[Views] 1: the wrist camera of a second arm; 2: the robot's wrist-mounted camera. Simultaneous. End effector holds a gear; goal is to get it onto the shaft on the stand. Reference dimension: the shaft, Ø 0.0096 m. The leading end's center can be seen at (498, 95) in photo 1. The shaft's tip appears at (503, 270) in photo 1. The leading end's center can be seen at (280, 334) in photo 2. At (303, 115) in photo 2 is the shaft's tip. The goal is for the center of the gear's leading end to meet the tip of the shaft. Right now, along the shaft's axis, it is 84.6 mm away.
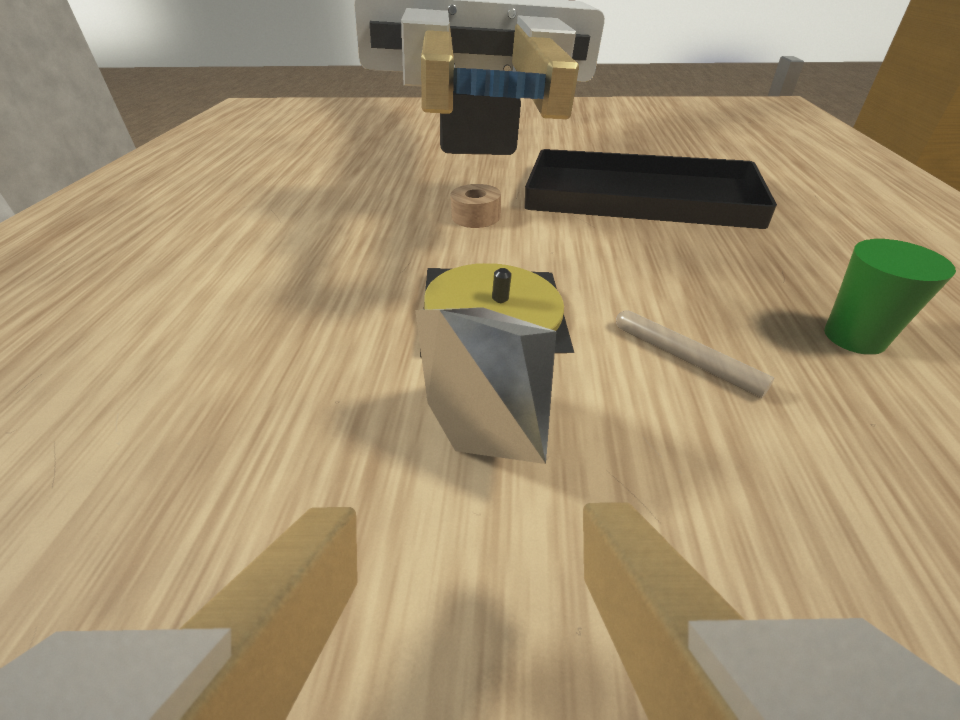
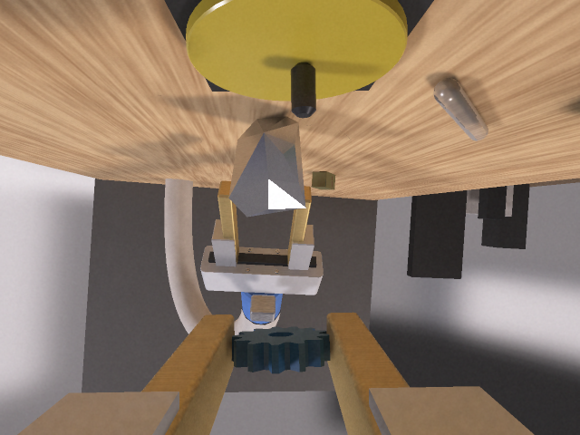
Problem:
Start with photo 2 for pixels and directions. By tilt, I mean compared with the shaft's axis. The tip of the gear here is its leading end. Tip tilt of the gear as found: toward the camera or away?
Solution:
As found, the tip is tilted 11° away from the camera.
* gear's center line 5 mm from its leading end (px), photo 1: (498, 81)
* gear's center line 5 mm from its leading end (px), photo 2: (281, 347)
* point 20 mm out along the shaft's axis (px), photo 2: (304, 167)
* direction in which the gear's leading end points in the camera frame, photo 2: [-0.03, -0.98, 0.18]
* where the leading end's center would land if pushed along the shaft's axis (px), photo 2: (277, 117)
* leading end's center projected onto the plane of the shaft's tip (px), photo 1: (484, 271)
